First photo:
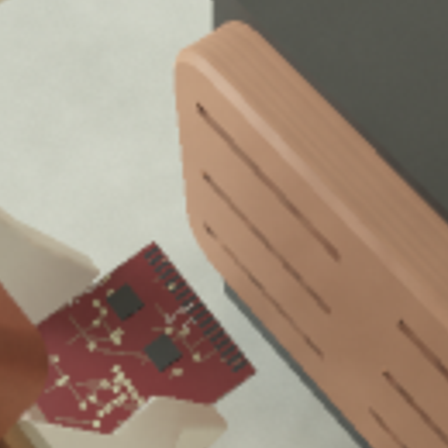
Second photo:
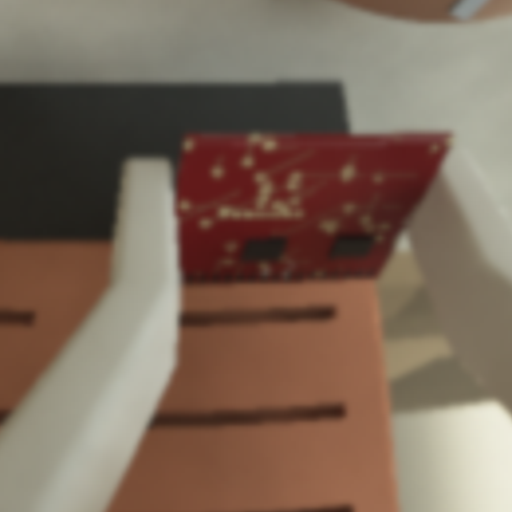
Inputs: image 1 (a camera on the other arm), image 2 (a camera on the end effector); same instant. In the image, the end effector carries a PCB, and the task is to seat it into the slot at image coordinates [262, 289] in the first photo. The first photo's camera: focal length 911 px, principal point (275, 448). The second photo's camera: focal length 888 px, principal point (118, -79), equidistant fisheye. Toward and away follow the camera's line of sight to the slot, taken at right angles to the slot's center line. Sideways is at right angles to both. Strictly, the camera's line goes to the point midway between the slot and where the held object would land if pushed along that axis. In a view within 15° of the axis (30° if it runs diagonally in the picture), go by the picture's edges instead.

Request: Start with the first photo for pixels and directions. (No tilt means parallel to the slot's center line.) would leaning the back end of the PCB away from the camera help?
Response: no
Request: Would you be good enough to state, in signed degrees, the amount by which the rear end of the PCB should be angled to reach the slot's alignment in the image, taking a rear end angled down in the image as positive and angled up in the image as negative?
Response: -2°
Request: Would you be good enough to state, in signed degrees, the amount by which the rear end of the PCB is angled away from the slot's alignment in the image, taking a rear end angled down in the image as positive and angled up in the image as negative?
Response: +2°
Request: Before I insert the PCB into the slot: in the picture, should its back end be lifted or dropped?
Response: Lifted
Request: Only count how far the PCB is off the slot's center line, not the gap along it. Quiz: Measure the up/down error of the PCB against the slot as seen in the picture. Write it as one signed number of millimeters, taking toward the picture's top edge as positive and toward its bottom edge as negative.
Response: +4 mm
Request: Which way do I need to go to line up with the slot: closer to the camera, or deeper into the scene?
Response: Closer to the camera.
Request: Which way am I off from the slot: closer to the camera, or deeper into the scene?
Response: Deeper into the scene.
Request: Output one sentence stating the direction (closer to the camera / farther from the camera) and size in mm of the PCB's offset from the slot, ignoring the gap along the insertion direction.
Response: The PCB is 6 mm farther from the camera.
